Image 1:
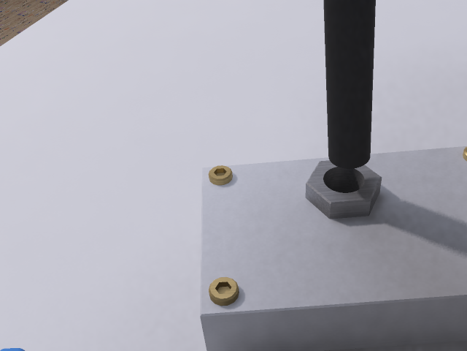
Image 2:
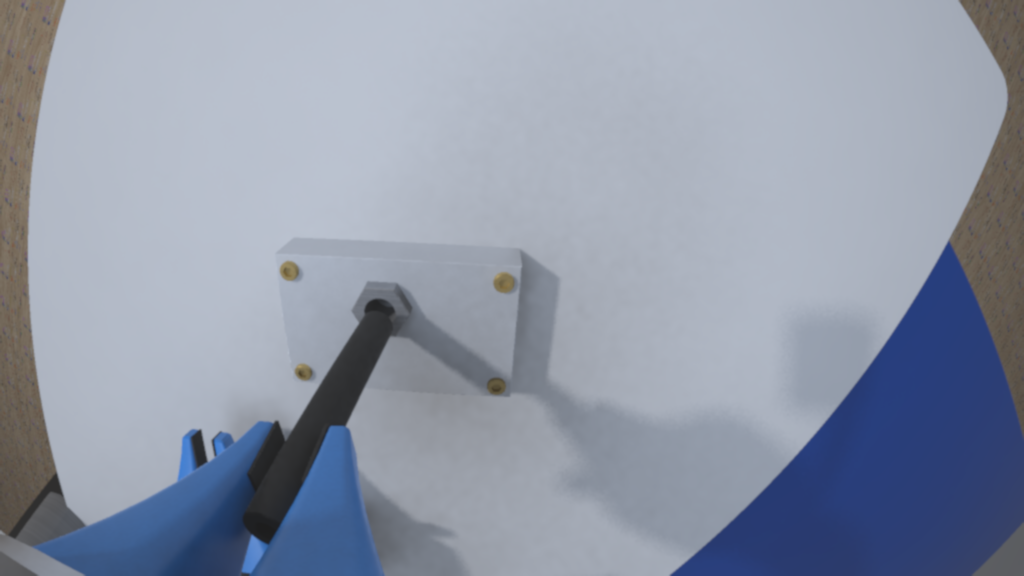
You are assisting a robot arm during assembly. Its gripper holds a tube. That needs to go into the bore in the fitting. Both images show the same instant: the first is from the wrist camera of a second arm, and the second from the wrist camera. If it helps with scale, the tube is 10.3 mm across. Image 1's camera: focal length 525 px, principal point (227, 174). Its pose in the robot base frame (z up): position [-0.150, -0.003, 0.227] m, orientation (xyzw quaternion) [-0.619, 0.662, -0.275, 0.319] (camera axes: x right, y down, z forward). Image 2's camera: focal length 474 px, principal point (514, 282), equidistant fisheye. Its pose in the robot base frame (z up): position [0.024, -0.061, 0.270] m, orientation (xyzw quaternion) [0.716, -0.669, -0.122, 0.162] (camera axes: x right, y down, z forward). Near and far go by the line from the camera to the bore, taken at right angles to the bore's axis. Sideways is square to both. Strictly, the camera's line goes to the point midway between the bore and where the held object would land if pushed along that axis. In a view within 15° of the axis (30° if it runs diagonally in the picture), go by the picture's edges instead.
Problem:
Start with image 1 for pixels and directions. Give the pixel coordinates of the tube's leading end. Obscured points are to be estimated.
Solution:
(349, 155)

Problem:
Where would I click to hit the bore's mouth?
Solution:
(343, 179)

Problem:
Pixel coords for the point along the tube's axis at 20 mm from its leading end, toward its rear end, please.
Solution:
(349, 87)

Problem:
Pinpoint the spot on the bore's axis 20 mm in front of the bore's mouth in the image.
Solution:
(348, 115)

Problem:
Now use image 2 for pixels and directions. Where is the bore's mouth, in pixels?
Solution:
(379, 313)

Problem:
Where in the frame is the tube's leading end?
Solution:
(377, 325)

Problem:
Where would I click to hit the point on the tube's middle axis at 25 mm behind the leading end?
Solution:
(351, 370)

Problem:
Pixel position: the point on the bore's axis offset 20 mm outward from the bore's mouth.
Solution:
(365, 344)

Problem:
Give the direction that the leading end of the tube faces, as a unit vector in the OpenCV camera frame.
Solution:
[0.02, -0.39, 0.92]

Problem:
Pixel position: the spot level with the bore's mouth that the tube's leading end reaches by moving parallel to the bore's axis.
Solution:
(382, 314)

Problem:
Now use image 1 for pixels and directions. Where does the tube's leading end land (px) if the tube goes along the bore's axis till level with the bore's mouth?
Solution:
(347, 179)

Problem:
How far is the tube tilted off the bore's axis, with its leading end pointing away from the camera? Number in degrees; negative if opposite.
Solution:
1
